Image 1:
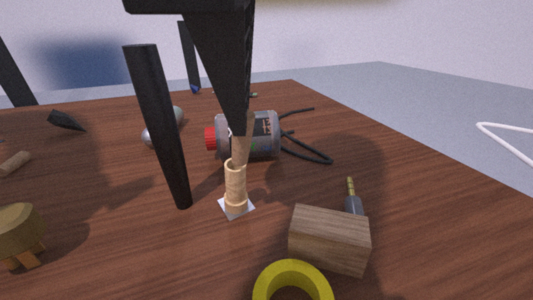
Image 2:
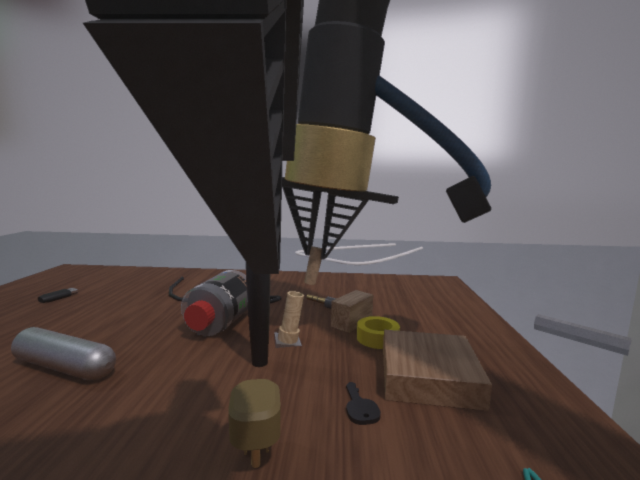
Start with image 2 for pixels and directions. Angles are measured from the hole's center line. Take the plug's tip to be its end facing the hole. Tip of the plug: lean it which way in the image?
Right
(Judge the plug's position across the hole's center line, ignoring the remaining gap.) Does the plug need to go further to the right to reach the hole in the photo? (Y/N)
N
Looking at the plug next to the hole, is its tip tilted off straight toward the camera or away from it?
Its tip is tilted off toward the camera.
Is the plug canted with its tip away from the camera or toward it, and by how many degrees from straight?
Tip toward the camera, 4°
